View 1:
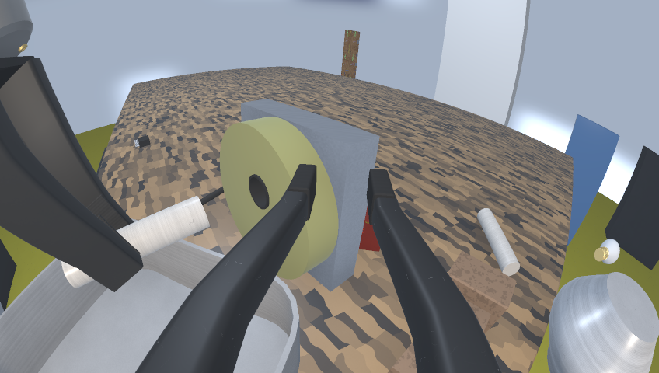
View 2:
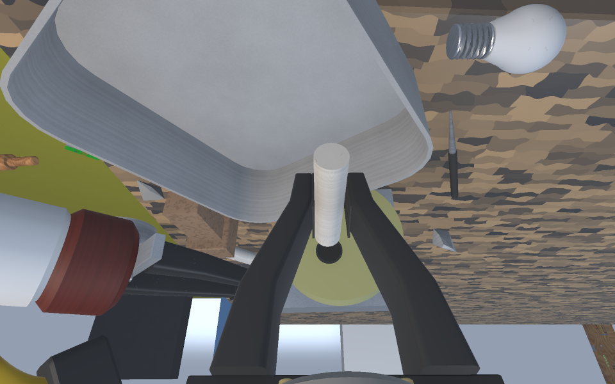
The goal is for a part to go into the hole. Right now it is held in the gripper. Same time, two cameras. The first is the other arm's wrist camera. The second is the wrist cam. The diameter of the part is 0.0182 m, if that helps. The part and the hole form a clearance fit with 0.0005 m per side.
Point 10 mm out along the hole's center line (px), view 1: (243, 197)
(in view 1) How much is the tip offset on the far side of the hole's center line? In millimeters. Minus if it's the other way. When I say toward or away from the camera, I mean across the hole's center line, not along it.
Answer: -0.8
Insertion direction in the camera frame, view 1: [0.70, -0.31, 0.64]
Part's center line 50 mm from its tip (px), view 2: (329, 196)
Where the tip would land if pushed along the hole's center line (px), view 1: (257, 190)
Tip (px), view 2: (327, 235)
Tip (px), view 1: (202, 211)
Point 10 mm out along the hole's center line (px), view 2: (328, 245)
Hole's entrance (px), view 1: (257, 192)
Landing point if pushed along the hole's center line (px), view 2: (329, 251)
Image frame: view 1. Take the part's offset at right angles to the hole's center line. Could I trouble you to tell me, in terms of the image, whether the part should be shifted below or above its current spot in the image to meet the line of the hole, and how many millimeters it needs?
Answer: Below, 1.1 mm
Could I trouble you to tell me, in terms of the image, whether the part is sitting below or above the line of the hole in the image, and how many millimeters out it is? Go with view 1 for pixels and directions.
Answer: Above, 1.1 mm
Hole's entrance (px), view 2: (329, 250)
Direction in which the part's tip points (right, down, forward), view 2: [0.02, 0.58, 0.81]
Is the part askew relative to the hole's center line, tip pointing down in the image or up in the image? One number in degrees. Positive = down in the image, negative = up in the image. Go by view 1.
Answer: -2
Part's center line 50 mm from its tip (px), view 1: (122, 247)
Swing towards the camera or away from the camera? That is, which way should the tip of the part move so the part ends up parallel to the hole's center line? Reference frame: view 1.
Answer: Away
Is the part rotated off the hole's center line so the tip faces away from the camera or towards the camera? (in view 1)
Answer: Towards
